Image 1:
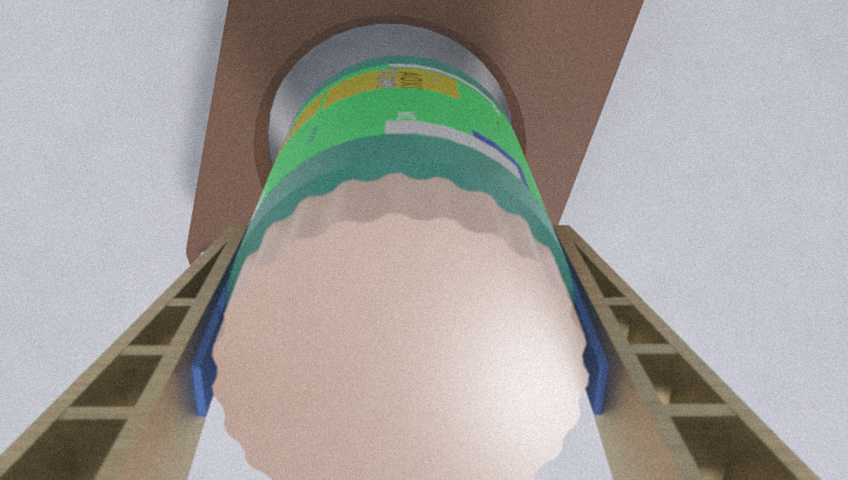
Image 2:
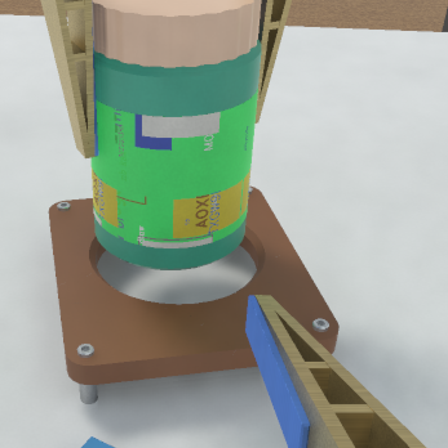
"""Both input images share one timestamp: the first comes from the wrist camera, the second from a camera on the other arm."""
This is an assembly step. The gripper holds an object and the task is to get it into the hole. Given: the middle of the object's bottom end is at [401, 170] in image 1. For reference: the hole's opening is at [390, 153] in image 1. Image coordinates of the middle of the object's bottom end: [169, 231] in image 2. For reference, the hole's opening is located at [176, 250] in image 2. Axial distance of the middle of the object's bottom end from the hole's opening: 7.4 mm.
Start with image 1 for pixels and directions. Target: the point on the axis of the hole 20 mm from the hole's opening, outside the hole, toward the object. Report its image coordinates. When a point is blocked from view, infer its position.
[389, 190]

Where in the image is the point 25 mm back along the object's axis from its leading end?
[401, 222]

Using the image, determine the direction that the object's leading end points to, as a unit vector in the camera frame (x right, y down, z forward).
[-0.02, -0.43, 0.90]

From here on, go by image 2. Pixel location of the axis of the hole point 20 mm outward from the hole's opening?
[177, 195]

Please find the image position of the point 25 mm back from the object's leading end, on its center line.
[170, 159]

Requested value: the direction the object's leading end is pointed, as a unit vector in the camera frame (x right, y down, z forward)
[0.02, 0.79, 0.62]

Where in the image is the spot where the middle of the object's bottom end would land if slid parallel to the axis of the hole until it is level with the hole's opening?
[169, 251]

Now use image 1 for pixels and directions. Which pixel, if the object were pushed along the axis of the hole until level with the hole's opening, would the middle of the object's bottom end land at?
[401, 157]

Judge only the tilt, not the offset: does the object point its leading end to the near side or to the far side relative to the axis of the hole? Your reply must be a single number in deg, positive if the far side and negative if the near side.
0
